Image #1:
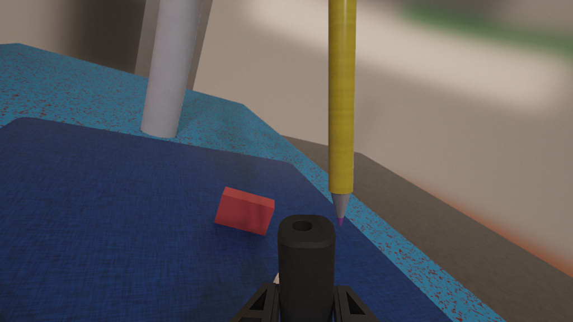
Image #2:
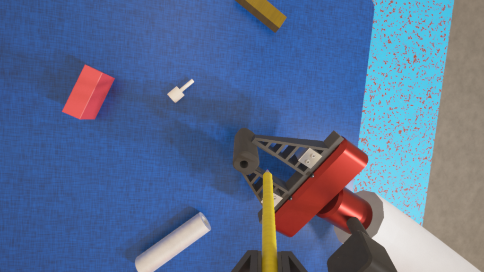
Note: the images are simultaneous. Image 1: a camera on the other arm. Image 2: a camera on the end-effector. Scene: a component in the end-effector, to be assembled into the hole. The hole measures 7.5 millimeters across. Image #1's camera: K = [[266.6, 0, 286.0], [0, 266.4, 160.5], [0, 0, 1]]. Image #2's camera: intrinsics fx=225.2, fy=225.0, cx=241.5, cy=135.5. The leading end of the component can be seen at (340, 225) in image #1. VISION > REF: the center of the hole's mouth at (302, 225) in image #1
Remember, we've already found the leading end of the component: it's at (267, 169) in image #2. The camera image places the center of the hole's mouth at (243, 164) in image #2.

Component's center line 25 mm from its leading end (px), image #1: (340, 141)
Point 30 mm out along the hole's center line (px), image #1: (301, 146)
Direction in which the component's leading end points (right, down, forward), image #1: [0.03, 0.98, 0.19]
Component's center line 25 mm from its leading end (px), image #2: (267, 185)
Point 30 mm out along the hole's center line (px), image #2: (244, 184)
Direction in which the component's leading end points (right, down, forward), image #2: [0.09, -0.33, 0.94]
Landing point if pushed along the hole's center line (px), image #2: (266, 163)
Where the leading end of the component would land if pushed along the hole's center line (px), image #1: (338, 252)
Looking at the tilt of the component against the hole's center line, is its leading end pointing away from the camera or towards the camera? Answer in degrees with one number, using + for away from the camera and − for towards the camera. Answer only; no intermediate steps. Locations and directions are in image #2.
3
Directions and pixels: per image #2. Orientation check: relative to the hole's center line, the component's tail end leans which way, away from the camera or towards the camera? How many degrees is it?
Towards, 3 degrees
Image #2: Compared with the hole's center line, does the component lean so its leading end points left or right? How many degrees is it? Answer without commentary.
Right, 5 degrees
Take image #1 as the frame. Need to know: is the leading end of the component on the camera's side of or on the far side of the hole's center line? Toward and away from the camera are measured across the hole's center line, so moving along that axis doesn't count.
Camera's side
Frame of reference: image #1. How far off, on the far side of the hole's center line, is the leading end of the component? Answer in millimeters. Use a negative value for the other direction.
-14.8
